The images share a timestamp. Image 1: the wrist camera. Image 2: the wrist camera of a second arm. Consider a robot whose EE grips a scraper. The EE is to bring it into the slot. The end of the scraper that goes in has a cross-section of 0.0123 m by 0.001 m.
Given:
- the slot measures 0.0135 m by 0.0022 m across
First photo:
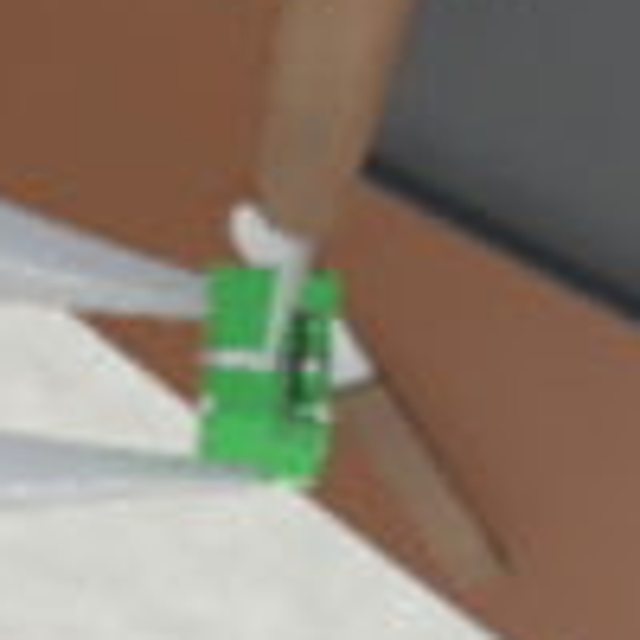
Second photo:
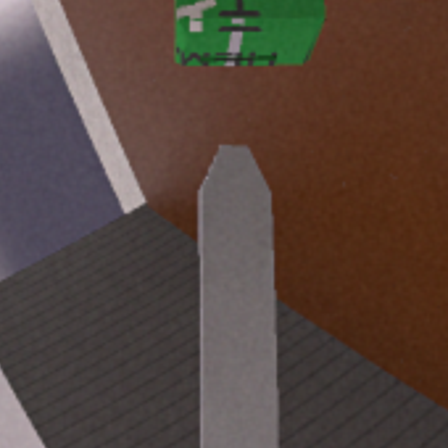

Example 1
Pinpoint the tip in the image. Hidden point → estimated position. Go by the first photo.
[280, 332]
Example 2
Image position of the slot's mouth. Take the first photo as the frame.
[297, 356]
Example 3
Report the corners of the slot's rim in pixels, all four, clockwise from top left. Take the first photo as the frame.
[292, 310], [308, 311], [302, 402], [286, 401]
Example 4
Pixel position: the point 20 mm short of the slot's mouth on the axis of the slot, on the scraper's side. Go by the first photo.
[306, 318]
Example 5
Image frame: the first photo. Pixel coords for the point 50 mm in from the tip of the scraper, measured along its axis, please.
[305, 215]
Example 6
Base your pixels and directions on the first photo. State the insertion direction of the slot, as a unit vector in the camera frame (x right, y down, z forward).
[-0.01, 0.48, 0.88]
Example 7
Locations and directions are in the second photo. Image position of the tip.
[234, 146]
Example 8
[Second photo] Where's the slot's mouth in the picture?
[238, 58]
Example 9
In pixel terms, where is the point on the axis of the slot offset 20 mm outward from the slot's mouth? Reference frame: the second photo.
[242, 166]
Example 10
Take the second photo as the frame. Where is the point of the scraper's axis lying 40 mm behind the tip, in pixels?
[239, 386]
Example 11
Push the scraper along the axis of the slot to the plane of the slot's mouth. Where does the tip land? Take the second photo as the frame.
[230, 51]
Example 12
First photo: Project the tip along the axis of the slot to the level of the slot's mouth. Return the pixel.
[274, 365]
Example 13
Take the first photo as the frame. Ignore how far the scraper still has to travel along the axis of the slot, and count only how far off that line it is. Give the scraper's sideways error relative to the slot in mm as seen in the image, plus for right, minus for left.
-2.9 mm
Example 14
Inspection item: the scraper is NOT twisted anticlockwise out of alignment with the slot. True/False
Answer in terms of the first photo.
True
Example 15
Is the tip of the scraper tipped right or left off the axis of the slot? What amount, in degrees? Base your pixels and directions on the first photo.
0°
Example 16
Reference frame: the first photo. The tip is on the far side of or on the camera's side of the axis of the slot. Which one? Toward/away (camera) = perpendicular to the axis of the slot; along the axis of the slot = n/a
Camera's side
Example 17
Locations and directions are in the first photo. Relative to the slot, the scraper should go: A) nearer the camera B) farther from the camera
B
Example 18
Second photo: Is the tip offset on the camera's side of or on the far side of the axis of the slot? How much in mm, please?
Camera's side, 3.3 mm
